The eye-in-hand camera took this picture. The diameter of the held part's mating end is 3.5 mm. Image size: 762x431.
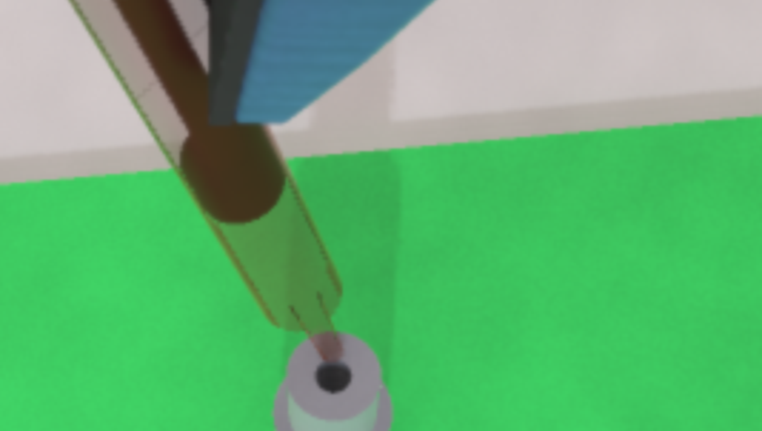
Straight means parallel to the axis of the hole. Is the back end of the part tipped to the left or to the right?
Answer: left

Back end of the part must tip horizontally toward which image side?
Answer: Right

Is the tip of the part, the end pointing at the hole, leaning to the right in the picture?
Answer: Yes

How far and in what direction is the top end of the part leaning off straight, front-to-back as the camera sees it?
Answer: 3° away from the camera

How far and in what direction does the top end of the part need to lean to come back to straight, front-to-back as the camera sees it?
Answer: 3° toward the camera

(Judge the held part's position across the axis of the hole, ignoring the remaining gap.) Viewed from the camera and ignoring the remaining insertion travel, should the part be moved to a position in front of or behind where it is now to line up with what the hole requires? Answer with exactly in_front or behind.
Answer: in_front
